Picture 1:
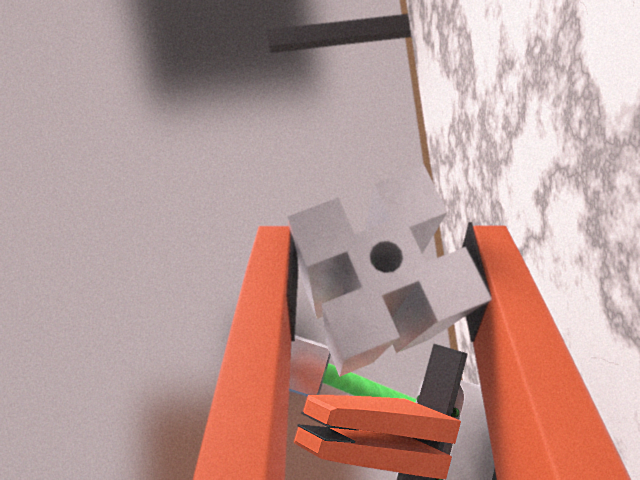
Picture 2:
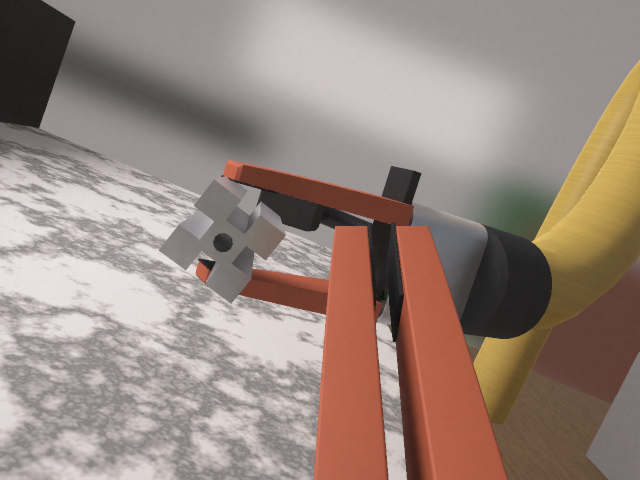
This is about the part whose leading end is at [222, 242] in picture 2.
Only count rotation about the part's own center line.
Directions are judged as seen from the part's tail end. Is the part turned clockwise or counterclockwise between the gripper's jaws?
counterclockwise
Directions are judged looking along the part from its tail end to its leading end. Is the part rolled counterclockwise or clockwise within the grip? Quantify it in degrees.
counterclockwise, 22°
